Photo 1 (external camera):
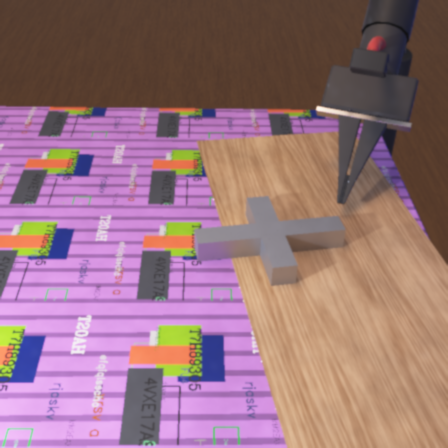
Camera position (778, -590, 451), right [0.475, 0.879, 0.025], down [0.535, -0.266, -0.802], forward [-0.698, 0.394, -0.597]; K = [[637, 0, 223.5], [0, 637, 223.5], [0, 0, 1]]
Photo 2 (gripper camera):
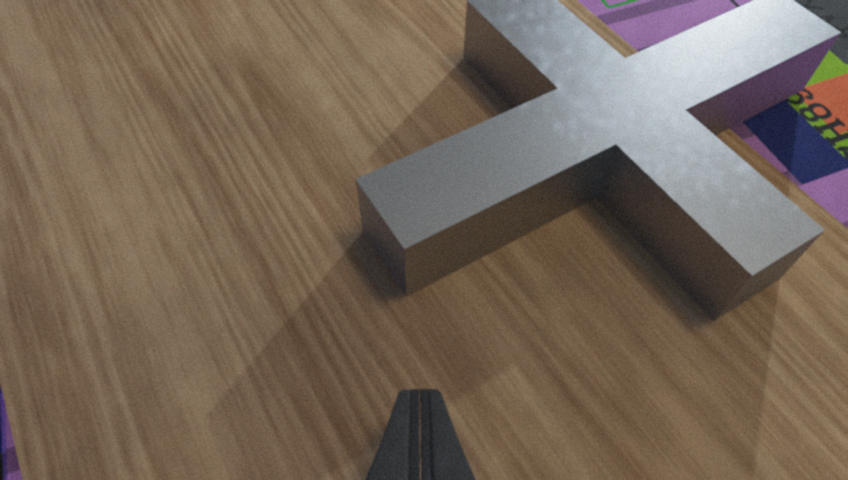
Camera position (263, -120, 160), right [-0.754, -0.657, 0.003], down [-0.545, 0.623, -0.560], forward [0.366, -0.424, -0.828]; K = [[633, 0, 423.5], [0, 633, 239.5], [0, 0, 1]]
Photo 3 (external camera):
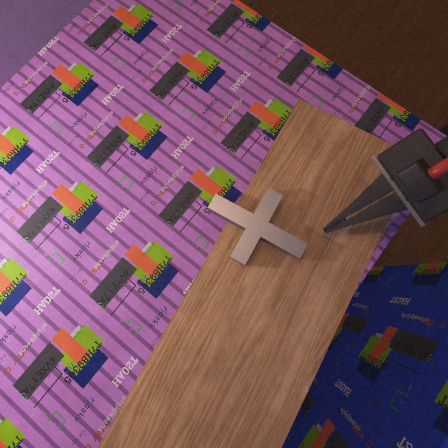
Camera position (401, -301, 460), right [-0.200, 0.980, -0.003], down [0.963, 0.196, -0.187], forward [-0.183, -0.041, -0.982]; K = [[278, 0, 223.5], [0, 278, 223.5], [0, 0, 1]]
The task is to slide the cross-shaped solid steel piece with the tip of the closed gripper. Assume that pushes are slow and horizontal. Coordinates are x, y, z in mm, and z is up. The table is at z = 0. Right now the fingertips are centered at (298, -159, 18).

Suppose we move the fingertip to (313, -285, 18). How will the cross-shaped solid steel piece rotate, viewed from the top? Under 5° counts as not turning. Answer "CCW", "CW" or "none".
none

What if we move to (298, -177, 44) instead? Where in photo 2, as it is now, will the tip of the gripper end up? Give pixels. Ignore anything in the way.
(476, 288)
